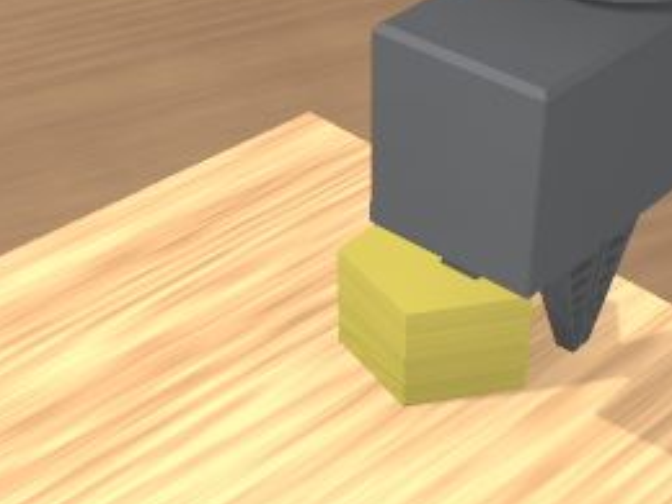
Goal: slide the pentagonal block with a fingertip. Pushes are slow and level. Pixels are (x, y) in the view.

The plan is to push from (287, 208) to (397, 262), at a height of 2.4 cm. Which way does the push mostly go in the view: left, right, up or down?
right

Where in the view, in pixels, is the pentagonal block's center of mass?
(443, 300)

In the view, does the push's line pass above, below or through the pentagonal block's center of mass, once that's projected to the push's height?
Through it

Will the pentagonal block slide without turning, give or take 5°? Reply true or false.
true
